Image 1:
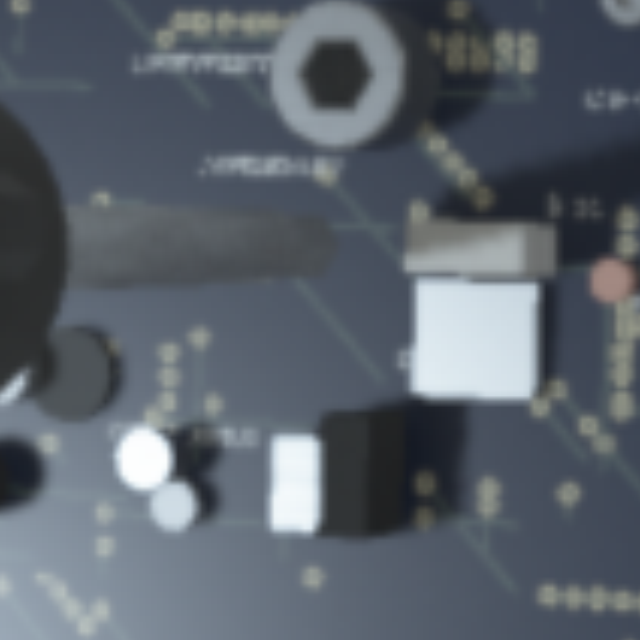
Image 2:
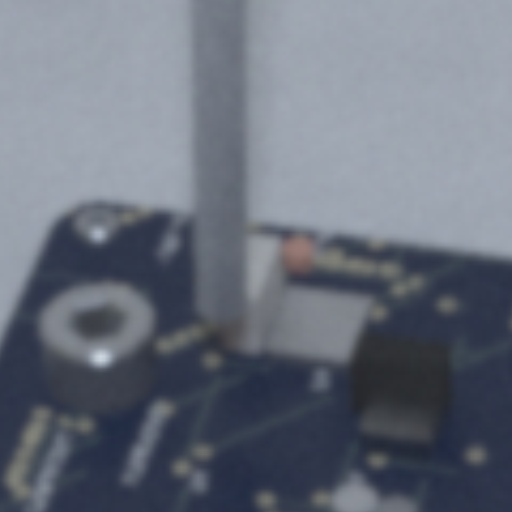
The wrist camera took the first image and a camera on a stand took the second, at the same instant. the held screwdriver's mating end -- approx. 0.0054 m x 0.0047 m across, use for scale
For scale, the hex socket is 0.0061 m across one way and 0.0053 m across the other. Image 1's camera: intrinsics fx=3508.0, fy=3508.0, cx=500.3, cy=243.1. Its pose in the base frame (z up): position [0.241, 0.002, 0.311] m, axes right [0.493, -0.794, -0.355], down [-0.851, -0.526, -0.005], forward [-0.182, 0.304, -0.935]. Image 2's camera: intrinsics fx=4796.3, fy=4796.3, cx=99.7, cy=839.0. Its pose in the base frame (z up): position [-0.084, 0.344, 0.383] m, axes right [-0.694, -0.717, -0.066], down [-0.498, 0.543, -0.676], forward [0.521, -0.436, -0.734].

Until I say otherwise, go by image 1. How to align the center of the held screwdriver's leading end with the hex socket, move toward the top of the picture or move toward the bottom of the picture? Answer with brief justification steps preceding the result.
Tip at (307,245), hex socket at (334,74)
Gap along the axis ≈ 3.7 mm
Pushed straight in, it lands at (327,245)
Its miss has a component of 171.3 px toward the bottom of the picture
Scale that way ≈ 12.82 px/mm
Offset = 171.3 / 12.82 = 13.4 mm
Answer: up

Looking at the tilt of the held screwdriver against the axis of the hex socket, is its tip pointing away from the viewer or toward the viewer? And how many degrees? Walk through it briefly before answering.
If it were straight, the held screwdriver would be seen about 24° from end-on
It's seen about 16° from end-on
Its back end leans 24 - 16 = 8° toward the viewer, so its tip points away from the viewer
Answer: 8 degrees away
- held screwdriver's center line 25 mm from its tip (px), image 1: (210,246)
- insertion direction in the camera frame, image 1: [0.35, 0.01, 0.93]
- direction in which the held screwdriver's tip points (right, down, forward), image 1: [0.22, 0.00, 0.98]
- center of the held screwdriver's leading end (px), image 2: (221,311)
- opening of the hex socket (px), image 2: (97,320)
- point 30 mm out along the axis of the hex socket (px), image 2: (76,86)
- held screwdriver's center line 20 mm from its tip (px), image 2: (220,139)
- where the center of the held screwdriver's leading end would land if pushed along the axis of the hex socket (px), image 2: (223,339)
